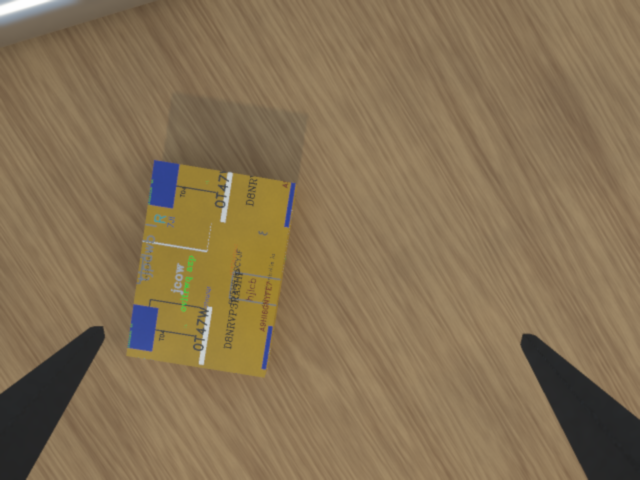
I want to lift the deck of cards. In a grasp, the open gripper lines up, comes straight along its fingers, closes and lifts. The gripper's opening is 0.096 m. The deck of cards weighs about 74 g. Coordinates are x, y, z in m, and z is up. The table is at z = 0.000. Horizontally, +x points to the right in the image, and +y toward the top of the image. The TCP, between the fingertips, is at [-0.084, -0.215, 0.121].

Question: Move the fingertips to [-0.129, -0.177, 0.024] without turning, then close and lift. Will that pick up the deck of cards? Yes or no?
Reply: No

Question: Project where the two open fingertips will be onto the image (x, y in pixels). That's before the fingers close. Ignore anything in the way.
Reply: [90, 186] and [321, 190]
